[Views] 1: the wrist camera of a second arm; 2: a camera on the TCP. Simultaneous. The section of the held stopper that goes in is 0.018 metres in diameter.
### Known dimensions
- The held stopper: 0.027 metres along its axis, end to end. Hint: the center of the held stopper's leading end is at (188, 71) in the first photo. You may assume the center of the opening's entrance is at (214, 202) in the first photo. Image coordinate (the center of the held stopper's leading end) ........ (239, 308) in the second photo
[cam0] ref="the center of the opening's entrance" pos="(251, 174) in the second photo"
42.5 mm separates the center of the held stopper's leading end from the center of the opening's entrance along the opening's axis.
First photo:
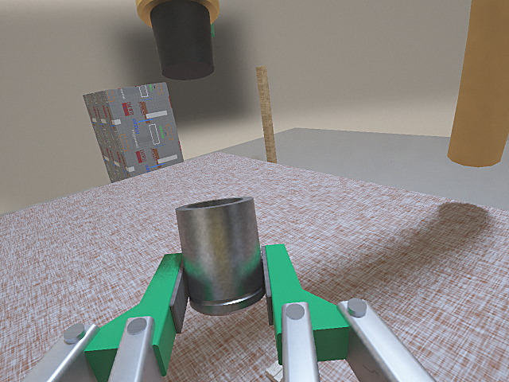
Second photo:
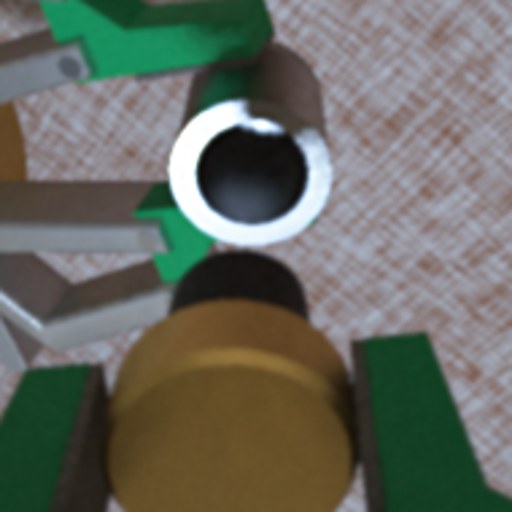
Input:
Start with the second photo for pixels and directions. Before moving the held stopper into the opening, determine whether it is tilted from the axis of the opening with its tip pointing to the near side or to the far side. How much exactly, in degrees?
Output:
0.0°
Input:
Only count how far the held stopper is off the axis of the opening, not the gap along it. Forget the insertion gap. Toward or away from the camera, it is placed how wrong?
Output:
Too much toward the camera
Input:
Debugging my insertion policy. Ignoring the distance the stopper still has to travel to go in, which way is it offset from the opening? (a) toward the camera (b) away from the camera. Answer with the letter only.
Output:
a
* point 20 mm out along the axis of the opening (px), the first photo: (206, 141)
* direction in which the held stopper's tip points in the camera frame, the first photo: [0.13, 0.99, 0.07]
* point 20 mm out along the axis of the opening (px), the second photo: (248, 235)
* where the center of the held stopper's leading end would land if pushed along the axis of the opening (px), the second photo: (248, 161)
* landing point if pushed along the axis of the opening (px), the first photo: (208, 203)
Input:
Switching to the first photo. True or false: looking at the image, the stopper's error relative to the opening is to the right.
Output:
False
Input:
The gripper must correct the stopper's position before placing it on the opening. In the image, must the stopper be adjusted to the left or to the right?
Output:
To the right
